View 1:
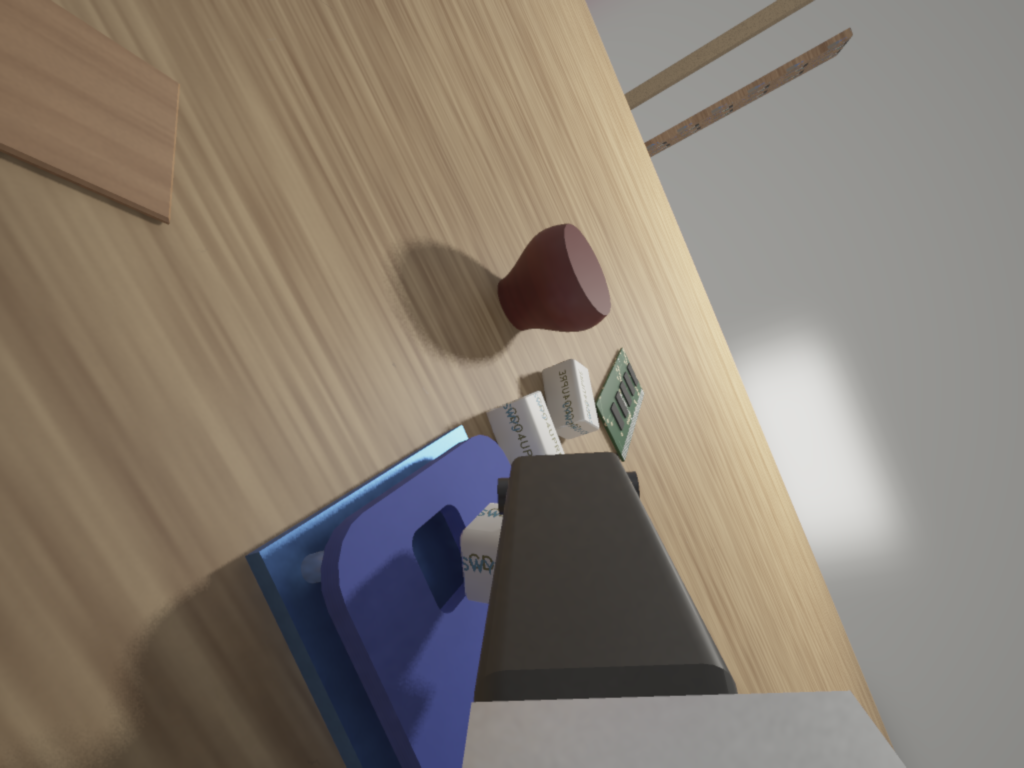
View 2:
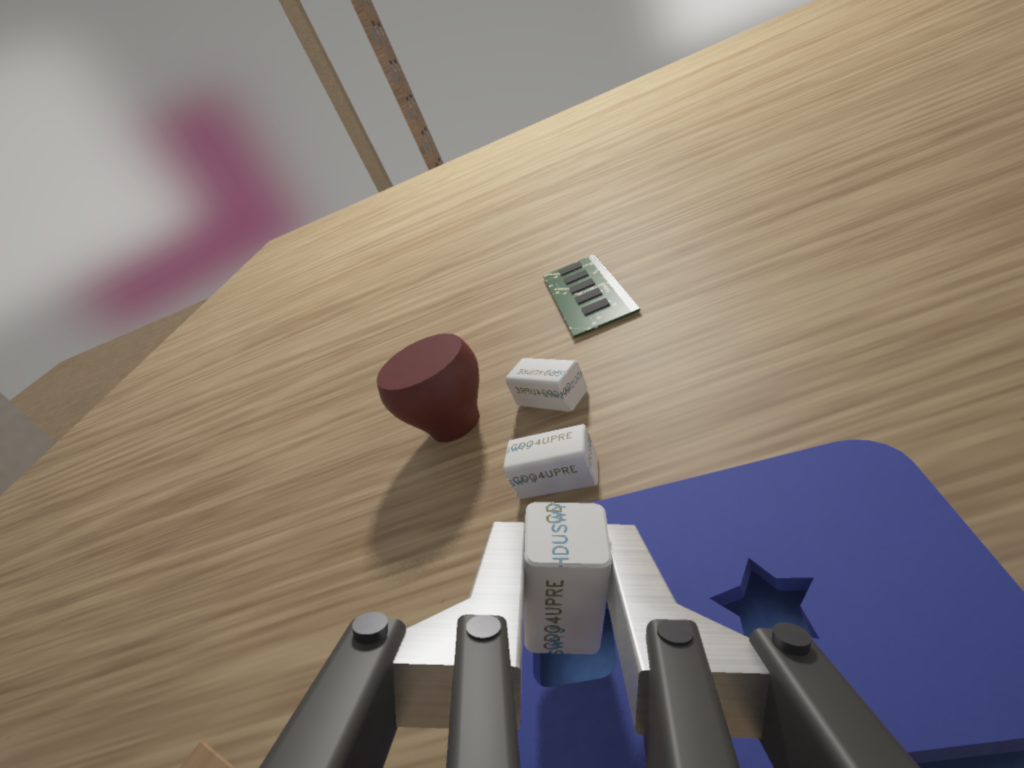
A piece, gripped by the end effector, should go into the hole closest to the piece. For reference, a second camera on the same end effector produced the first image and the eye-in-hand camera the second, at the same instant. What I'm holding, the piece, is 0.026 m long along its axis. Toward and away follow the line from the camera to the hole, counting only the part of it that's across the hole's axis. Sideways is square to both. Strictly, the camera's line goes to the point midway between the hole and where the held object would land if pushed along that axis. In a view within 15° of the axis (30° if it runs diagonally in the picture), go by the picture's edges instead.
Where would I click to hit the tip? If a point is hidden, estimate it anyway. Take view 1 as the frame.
(478, 549)
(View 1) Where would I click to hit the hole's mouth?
(449, 556)
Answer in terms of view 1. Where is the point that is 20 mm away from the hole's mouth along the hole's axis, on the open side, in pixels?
(531, 536)
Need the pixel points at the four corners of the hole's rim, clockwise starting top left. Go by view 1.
(406, 538), (453, 498), (485, 571), (444, 621)
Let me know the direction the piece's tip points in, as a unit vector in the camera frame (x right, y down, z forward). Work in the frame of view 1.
[-0.93, -0.02, 0.37]
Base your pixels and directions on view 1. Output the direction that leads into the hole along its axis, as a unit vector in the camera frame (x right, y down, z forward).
[-0.83, 0.33, 0.45]
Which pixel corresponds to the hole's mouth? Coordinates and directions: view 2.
(572, 639)
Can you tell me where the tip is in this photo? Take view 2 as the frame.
(561, 620)
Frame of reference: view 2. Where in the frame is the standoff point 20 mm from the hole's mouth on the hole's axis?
(540, 584)
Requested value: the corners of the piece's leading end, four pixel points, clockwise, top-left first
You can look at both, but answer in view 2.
(527, 590), (592, 591), (598, 653), (526, 651)
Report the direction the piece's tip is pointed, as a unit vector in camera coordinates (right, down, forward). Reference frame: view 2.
[0.00, 0.84, 0.54]
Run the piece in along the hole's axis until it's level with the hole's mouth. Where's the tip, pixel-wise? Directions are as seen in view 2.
(572, 639)
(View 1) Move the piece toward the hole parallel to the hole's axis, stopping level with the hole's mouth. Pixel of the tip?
(449, 556)
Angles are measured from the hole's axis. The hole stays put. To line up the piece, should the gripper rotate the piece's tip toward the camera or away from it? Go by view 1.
Rotate the tip 10° away from the camera.
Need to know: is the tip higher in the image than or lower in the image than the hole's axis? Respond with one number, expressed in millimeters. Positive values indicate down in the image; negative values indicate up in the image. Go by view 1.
0.1
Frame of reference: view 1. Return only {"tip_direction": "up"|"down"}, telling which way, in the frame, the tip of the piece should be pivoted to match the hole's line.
{"tip_direction": "down"}
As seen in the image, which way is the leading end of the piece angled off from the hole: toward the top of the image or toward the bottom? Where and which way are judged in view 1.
top
